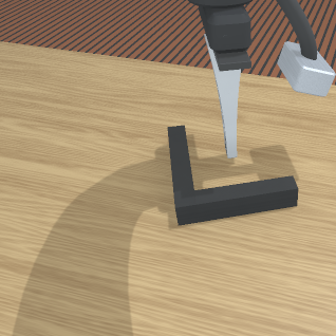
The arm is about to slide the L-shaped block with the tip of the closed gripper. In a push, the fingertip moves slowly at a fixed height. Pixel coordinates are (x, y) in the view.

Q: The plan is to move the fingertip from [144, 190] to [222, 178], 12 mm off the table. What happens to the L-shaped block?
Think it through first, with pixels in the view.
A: In the view, it goes mostly right.
The center of mass is at [208, 181].
The push's line passes through the center of mass.
Pushing right, through the center of mass, slides it with almost no turn.
Answer: It slides along with almost no turn.
